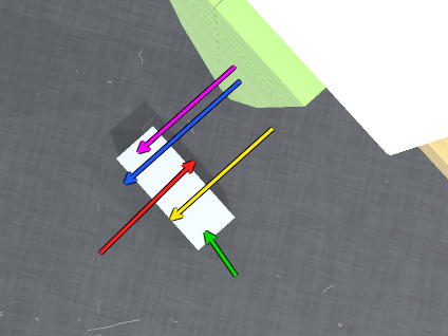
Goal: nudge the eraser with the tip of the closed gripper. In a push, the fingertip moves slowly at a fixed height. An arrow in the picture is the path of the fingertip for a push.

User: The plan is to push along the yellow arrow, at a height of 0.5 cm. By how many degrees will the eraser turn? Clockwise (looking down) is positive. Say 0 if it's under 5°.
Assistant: 49
